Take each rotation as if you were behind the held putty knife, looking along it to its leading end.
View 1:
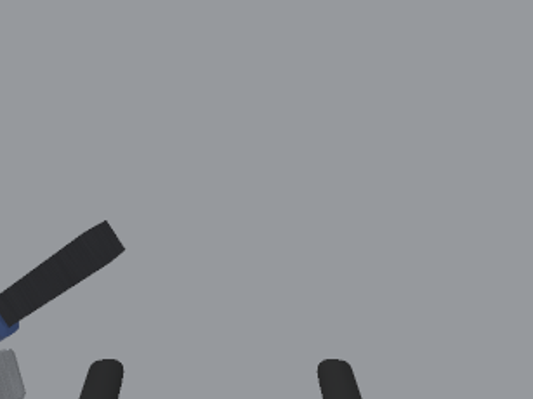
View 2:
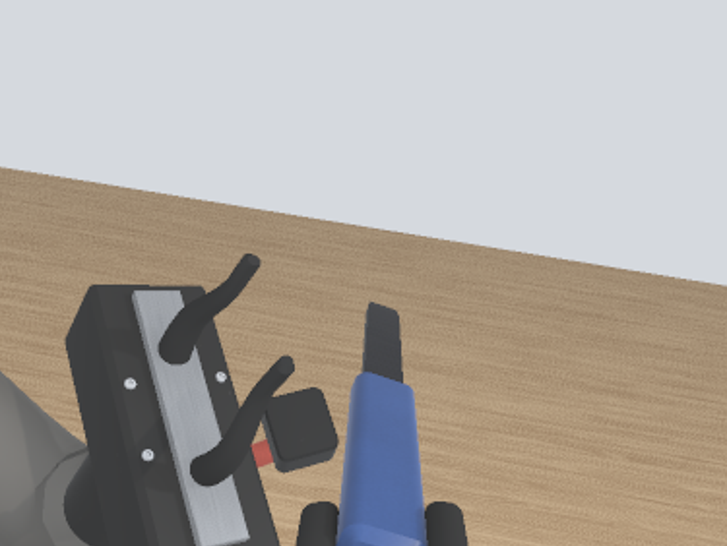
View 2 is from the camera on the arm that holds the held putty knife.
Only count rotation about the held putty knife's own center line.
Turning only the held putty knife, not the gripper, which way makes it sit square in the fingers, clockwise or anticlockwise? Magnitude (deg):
anticlockwise, 19.7°
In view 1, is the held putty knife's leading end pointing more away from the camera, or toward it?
toward
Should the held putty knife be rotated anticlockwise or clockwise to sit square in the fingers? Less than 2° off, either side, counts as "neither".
anticlockwise
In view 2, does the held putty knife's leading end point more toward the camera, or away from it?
away
